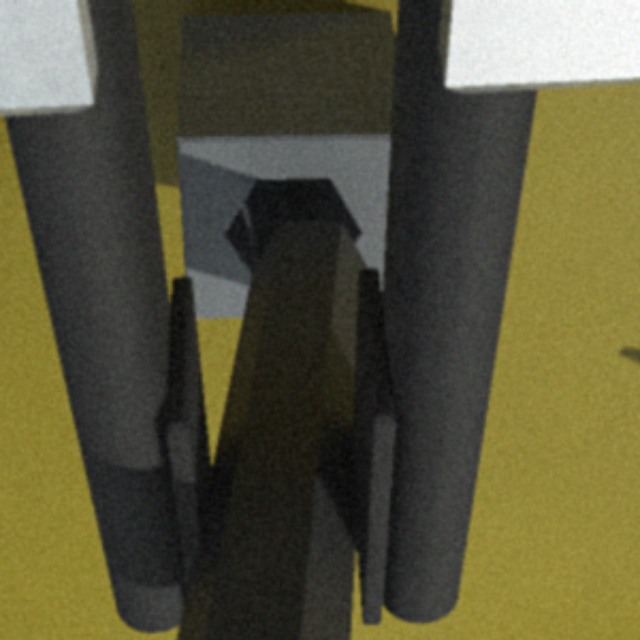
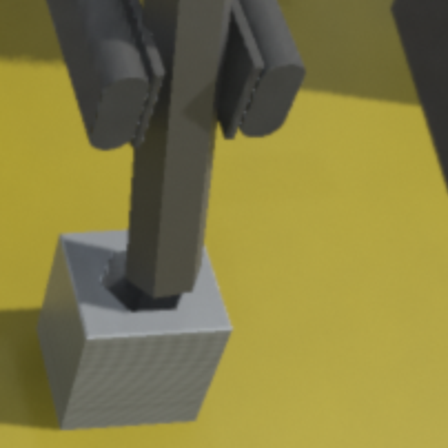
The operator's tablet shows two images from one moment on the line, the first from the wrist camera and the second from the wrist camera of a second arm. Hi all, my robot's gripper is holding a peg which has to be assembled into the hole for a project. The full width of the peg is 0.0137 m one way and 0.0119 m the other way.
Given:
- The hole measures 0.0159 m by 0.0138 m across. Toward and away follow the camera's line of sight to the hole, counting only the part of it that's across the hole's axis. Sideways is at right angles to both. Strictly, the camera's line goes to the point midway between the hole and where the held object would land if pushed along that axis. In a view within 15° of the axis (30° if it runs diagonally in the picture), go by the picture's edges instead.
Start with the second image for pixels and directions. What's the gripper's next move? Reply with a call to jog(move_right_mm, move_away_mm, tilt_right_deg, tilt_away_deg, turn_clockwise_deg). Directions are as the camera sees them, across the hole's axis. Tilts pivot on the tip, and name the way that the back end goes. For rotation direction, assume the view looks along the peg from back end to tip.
jog(-2.7, 0.8, 9, -5, 2)
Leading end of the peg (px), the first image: [311, 270]
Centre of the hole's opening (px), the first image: [292, 234]
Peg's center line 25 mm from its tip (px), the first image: [296, 383]
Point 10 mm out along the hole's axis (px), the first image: [295, 285]
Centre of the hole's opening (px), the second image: [144, 279]
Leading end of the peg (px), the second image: [163, 271]
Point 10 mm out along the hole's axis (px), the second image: [155, 243]
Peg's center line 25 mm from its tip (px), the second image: [172, 163]
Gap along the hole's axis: 4.5 mm
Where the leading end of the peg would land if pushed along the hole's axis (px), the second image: [157, 287]
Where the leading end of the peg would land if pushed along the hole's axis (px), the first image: [309, 248]
